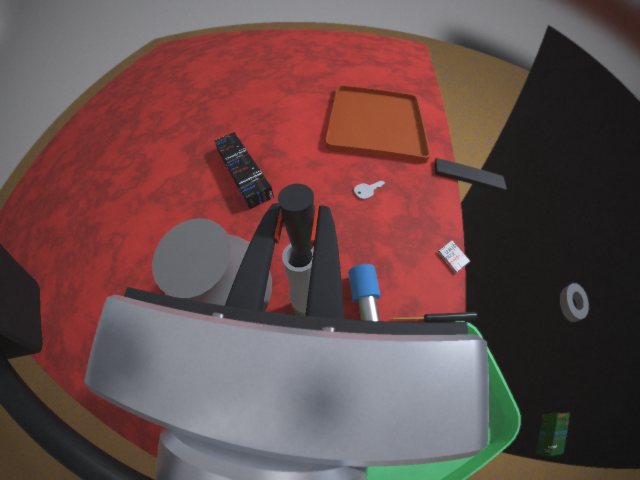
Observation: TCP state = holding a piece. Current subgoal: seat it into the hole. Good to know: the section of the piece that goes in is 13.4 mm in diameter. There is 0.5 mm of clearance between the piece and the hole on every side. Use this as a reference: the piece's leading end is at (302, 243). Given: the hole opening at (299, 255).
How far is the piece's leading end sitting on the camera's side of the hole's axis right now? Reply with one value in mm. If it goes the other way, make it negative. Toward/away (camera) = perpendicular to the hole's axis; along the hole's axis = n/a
2
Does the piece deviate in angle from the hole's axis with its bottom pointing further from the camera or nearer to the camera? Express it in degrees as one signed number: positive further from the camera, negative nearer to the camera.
-1
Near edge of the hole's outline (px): (300, 267)
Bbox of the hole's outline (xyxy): [286, 244, 312, 267]
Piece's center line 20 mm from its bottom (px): (299, 219)
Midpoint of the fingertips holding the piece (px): (300, 206)
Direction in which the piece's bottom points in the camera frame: [0.03, 0.53, 0.84]
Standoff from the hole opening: 16 mm
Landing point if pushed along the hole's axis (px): (304, 257)
